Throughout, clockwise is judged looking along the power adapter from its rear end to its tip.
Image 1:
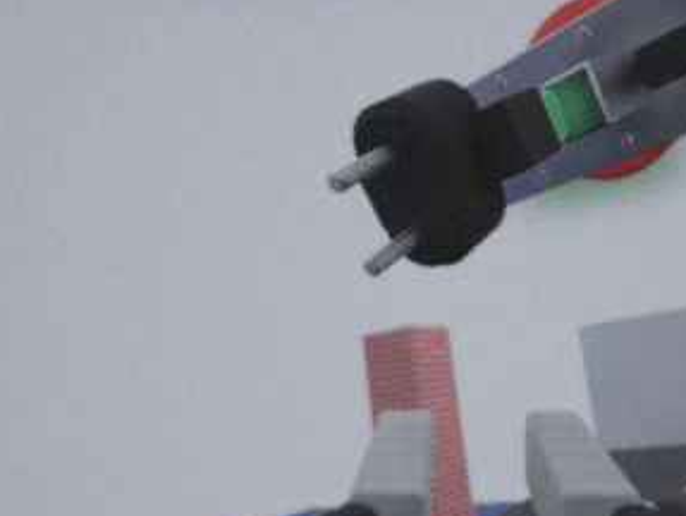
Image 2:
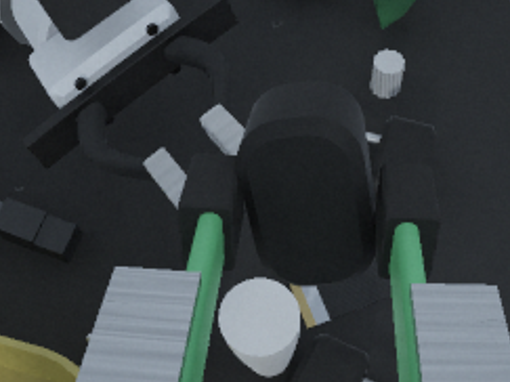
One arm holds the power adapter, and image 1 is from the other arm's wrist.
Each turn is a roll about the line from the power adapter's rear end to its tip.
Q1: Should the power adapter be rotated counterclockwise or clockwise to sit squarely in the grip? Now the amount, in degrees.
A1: 12° clockwise

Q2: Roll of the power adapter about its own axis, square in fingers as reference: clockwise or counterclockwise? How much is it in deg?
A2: 12° counterclockwise
